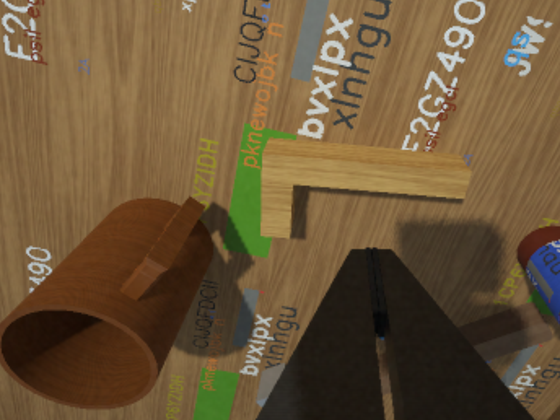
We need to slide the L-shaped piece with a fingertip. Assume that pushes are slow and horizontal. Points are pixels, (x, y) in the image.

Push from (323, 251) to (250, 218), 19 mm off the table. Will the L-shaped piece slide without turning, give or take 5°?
No

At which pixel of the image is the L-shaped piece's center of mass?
(342, 175)
